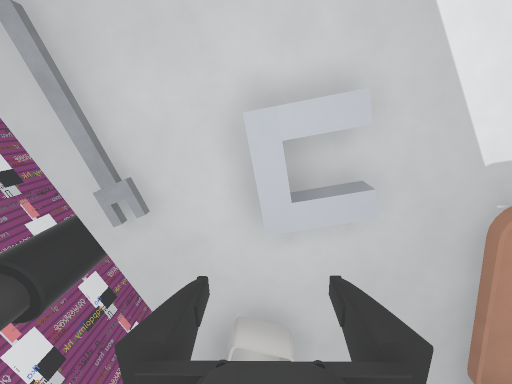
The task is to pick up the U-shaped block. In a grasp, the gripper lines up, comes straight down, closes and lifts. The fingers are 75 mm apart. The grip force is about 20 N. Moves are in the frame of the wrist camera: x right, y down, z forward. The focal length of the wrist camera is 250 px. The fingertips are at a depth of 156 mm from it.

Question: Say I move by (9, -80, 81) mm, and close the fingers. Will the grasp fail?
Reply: No

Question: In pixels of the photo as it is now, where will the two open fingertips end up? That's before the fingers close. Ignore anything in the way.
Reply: (234, 170) and (313, 168)

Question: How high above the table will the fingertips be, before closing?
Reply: 23 mm

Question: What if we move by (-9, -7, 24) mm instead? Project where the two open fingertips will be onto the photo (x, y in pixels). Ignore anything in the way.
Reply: (203, 263) and (307, 262)

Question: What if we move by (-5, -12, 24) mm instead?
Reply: (208, 256) and (312, 255)

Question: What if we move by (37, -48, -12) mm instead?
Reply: (267, 211) and (398, 208)

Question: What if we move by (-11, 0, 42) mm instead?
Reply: (204, 266) and (299, 265)

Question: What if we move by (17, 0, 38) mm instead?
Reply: (240, 267) and (336, 266)

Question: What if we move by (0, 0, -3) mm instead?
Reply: (208, 287) and (330, 286)

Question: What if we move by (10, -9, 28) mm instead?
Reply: (230, 259) and (331, 258)

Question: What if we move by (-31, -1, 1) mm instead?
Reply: (160, 282) and (278, 282)
